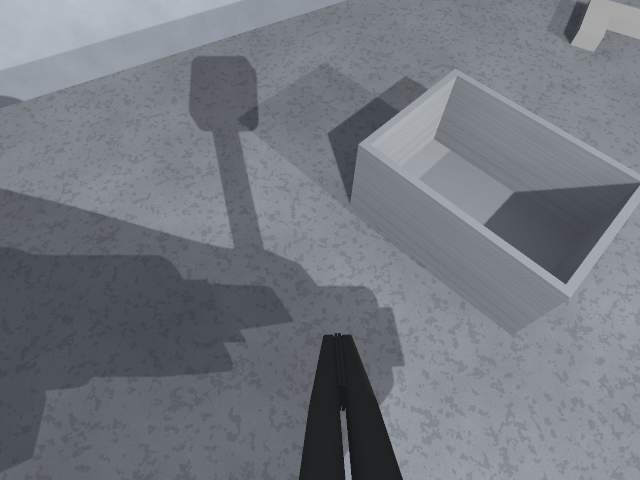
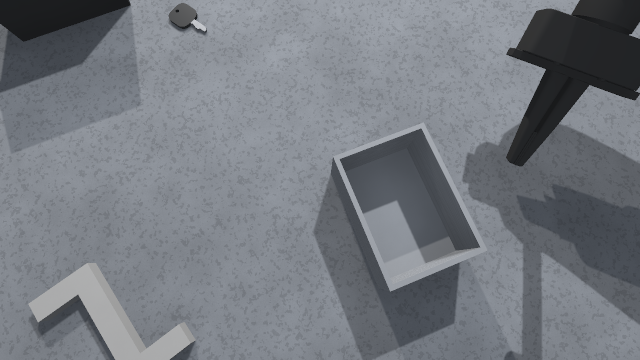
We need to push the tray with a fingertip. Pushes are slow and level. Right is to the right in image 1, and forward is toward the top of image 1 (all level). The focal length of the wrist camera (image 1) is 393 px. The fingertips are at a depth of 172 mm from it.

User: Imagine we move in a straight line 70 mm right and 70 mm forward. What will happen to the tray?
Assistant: It slides along with almost no turn.
